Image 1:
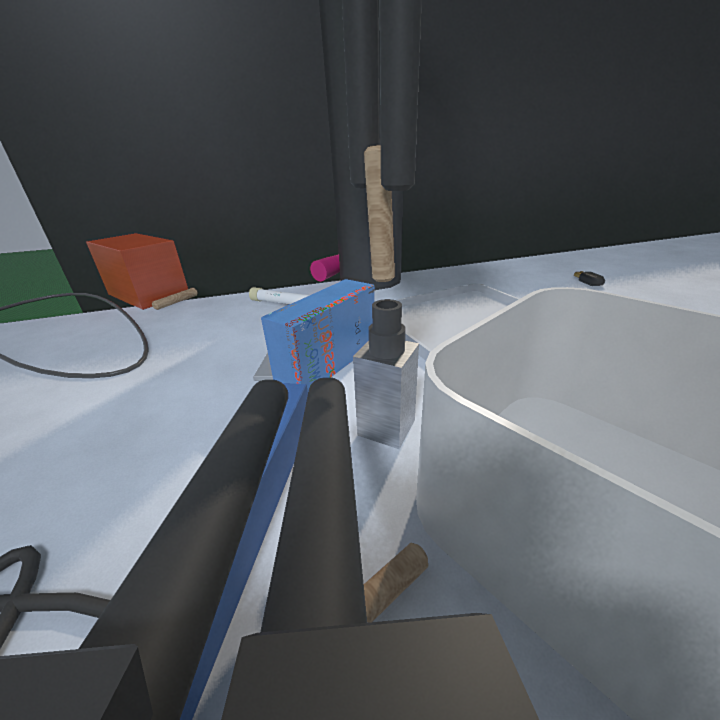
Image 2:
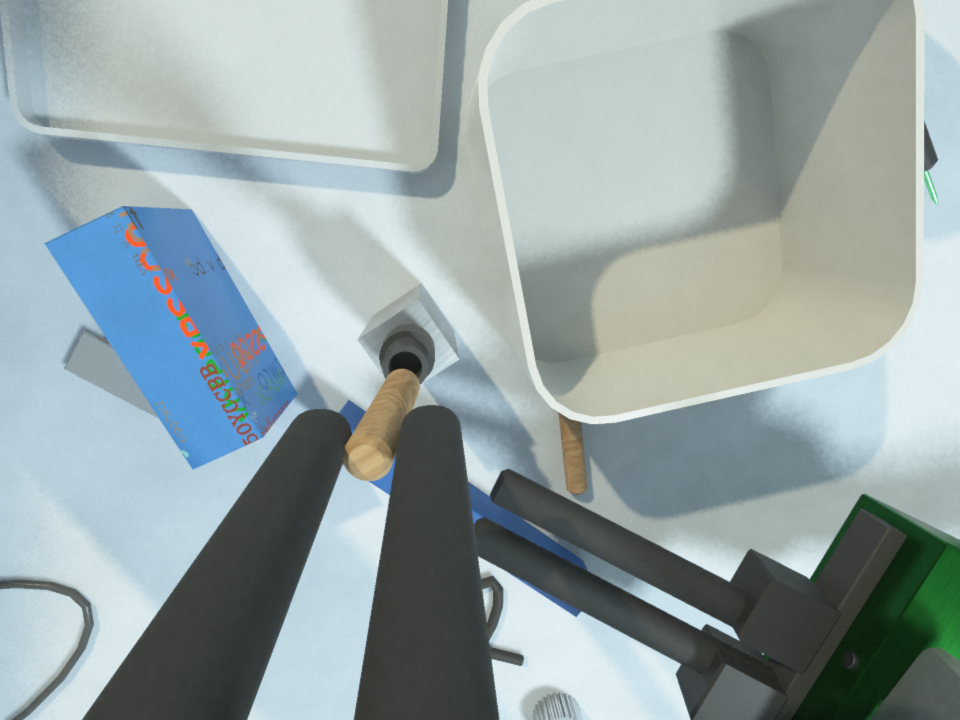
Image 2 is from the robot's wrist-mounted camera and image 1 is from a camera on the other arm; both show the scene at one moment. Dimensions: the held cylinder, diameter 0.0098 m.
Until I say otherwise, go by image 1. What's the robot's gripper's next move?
Tilt the held cylinder's rear end 2.8 degrees right and 4.0 degrees closer to the camera, pivoting on its leading end. Move the held cylinder 1 mm right and 1 mm farther from the camera. Then slide it straight in.
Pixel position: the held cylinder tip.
(383, 280)
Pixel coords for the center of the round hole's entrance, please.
(386, 304)
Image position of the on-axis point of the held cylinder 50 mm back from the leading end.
(376, 150)
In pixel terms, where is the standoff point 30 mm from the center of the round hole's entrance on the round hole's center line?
(387, 237)
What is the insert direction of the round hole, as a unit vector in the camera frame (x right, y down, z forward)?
[0.04, 0.87, 0.49]
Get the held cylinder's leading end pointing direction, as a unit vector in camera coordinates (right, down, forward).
[0.08, 0.90, 0.43]
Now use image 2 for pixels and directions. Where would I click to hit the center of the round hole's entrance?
(405, 367)
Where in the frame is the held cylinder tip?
(403, 384)
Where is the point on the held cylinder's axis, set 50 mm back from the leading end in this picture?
(367, 459)
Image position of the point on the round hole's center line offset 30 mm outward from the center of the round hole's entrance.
(399, 398)
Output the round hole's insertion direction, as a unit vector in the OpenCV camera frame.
[-0.08, -0.24, 0.97]
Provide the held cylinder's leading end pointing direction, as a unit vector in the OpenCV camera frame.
[0.01, -0.25, 0.97]
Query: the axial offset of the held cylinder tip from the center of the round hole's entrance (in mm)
12 mm
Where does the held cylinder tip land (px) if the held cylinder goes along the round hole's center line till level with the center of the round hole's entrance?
(405, 373)
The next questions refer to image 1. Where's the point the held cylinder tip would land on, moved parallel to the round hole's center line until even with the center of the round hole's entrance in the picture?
(383, 305)
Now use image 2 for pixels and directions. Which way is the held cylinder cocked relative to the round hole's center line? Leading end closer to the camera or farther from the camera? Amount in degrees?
closer, 1.2 degrees
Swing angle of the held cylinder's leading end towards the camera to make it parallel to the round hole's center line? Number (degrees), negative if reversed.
-1.2
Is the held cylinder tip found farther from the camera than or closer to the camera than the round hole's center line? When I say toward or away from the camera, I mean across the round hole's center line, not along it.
farther
